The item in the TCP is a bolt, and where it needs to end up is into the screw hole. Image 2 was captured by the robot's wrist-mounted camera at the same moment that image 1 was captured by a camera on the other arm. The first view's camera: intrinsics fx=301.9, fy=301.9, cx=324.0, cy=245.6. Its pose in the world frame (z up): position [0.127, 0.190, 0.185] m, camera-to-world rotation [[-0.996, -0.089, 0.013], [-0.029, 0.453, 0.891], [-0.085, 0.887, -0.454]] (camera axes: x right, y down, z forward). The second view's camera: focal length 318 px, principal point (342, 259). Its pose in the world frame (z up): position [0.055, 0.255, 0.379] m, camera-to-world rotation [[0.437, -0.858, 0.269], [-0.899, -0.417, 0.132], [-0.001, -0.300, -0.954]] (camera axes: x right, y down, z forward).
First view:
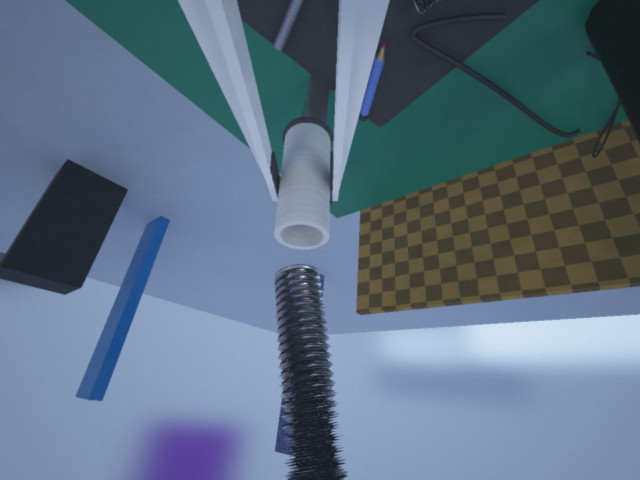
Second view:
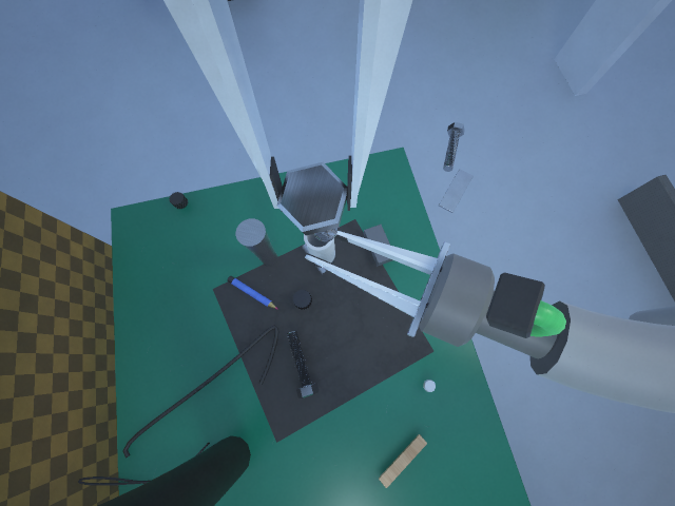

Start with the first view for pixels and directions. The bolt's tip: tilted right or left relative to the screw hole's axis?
Left

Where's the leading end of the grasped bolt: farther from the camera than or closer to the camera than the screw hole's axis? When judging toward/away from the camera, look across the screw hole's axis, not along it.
Closer

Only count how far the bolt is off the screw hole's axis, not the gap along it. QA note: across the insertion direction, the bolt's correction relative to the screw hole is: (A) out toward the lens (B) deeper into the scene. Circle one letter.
B

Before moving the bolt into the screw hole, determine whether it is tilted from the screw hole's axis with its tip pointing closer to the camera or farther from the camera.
Farther
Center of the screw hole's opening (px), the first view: (301, 236)
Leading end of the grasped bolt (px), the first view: (296, 274)
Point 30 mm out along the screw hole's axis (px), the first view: (298, 294)
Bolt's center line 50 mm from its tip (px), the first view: (309, 403)
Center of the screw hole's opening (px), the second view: (318, 235)
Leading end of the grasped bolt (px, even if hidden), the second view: (325, 230)
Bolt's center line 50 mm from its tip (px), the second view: (321, 218)
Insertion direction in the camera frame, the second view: [0.00, 0.23, 0.97]
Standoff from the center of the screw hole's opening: 24 mm
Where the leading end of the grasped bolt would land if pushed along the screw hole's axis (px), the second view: (327, 238)
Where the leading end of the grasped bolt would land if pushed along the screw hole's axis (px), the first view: (300, 227)

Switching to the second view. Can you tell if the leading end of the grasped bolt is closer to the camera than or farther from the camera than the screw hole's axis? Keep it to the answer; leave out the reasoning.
Closer

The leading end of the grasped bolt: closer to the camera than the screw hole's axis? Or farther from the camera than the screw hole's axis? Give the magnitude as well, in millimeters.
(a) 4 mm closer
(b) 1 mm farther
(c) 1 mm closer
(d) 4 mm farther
a
